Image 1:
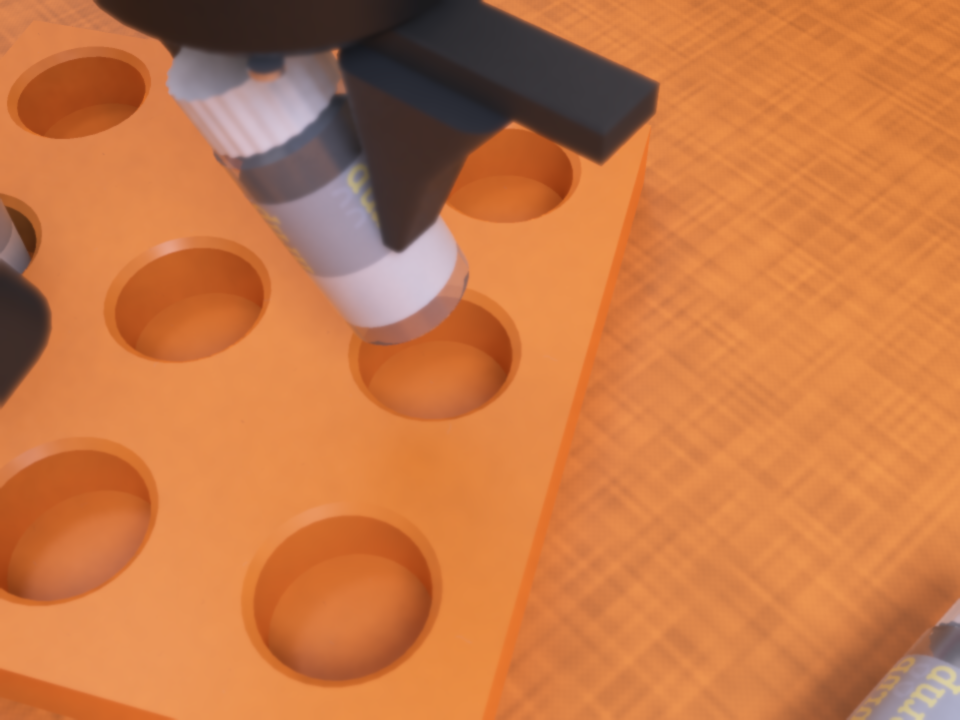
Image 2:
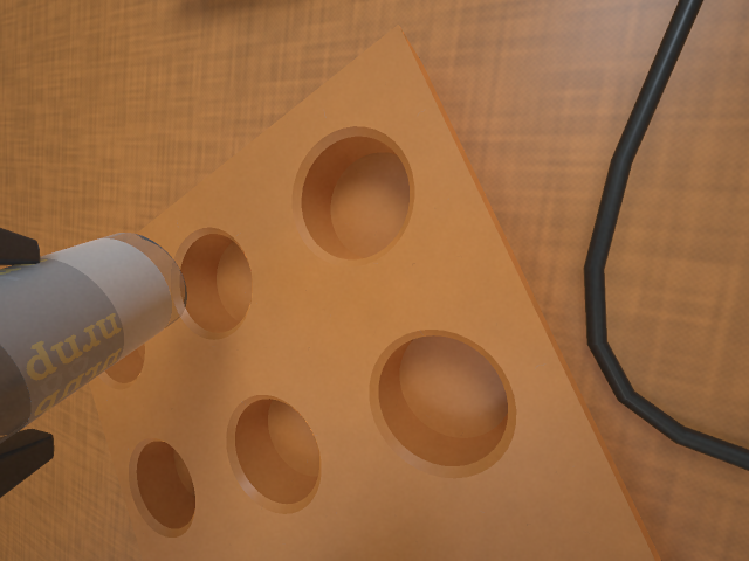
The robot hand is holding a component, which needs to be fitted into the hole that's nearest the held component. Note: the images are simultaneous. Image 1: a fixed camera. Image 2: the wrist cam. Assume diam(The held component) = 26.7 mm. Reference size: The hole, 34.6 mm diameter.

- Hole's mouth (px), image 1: (434, 349)
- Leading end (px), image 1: (411, 297)
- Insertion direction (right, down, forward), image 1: [0.02, 0.60, 0.80]
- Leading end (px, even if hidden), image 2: (146, 279)
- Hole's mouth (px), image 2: (209, 283)
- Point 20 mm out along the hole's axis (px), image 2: (153, 287)
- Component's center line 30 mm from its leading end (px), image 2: (29, 337)
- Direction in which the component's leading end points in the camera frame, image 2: [0.19, -0.37, 0.91]
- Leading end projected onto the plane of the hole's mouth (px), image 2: (226, 275)
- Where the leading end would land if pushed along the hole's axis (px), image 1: (420, 378)

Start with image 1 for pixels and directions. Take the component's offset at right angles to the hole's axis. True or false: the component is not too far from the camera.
True

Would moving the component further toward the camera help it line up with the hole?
No

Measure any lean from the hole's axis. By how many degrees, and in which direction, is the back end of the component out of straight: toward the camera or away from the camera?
5°, away from the camera

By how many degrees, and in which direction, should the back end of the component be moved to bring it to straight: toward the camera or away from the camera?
5°, toward the camera

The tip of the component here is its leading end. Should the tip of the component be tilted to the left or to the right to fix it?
The tip should be tilted to the left.

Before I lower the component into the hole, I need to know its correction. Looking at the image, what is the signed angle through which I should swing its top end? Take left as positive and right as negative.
-22°
